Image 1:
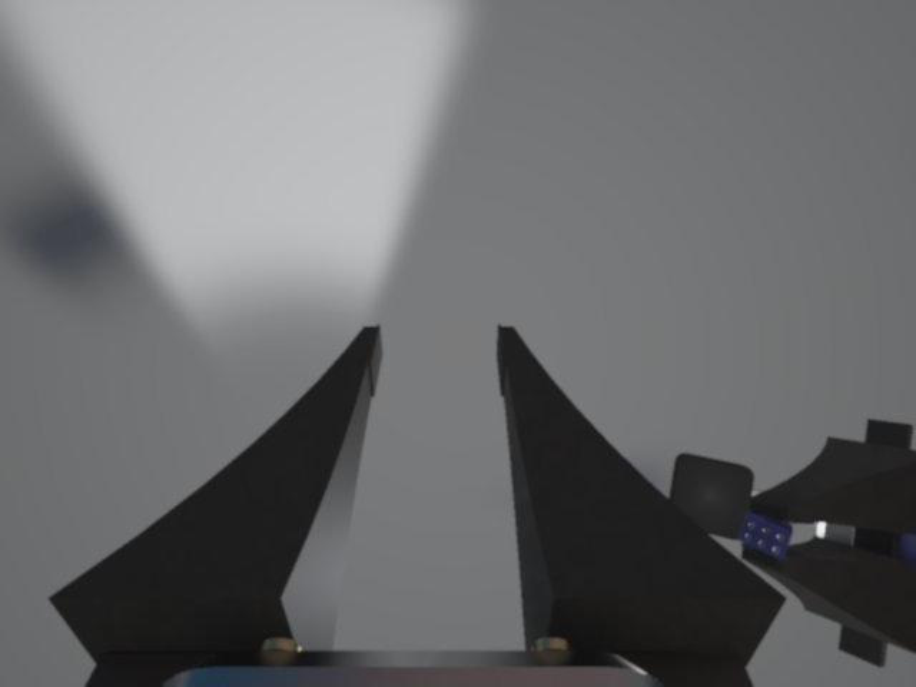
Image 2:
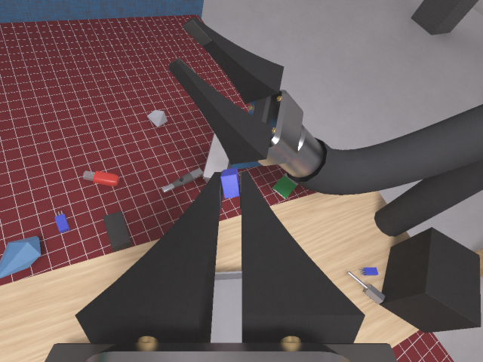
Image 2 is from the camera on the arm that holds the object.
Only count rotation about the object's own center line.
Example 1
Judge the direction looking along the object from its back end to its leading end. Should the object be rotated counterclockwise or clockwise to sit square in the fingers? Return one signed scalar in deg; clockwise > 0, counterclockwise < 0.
9
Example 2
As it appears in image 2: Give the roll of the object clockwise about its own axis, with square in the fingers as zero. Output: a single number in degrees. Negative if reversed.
-9
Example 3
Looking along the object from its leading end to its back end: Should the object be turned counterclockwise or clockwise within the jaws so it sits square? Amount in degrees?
9 degrees counterclockwise
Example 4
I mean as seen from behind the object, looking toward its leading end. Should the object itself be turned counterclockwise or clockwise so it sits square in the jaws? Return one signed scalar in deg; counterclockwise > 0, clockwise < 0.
-9
